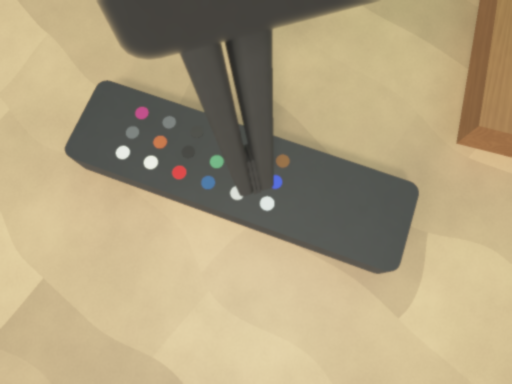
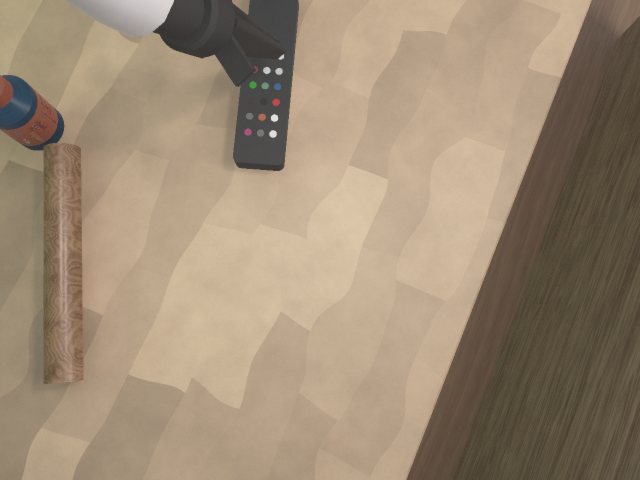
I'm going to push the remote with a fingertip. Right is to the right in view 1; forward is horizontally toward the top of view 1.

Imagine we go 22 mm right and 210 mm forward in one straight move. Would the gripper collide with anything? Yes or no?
Yes
